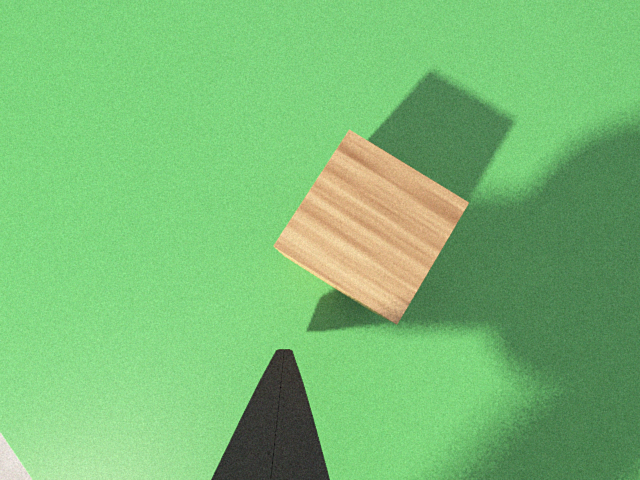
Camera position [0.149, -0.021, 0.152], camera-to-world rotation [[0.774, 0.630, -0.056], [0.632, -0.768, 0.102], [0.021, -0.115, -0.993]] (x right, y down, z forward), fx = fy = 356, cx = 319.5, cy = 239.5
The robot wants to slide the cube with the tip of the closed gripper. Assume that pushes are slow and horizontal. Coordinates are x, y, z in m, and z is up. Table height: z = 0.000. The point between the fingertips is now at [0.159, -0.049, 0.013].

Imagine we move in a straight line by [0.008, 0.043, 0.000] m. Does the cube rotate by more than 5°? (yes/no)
yes

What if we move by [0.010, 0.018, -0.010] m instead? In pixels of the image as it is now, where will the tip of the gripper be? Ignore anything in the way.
[332, 331]

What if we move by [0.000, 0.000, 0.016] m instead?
[281, 365]

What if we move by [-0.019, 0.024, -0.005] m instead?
[286, 274]

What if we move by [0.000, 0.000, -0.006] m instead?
[286, 352]

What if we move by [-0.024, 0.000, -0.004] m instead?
[239, 315]
